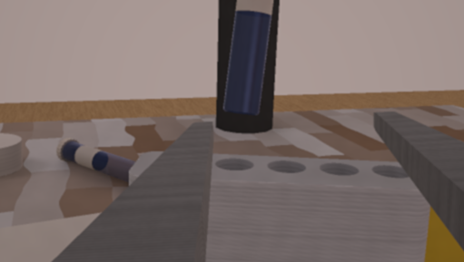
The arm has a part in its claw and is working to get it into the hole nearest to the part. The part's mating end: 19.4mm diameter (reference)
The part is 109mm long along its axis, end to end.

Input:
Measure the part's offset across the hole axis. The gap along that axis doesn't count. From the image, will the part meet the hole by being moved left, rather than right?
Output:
Yes
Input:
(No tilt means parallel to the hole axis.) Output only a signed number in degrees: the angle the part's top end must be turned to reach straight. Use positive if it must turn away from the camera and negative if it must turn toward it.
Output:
-10
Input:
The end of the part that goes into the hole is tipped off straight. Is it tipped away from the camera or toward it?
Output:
toward
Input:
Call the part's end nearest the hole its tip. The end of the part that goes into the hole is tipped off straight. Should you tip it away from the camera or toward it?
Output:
away
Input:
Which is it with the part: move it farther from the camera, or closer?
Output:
Move it farther from the camera, 4.2 mm.
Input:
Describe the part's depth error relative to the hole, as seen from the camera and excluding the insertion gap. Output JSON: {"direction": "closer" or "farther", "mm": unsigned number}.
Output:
{"direction": "closer", "mm": 4.2}
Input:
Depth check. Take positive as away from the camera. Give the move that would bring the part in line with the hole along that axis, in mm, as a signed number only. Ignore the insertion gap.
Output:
+4.2
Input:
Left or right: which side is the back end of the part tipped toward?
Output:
Right
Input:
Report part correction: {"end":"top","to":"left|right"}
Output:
{"end":"top","to":"left"}
